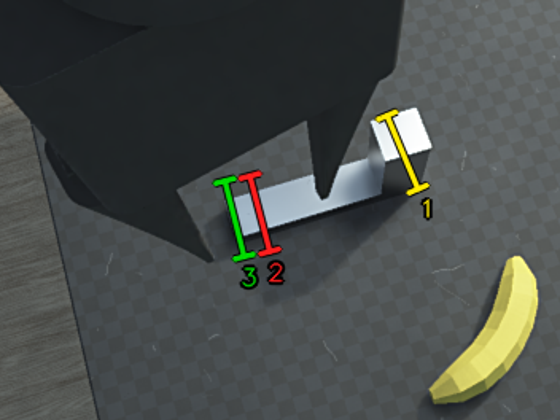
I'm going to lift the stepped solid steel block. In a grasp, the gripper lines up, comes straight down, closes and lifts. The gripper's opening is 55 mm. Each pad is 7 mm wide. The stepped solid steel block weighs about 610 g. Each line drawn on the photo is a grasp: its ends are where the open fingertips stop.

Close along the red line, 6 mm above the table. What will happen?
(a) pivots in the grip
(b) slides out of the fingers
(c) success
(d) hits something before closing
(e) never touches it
a
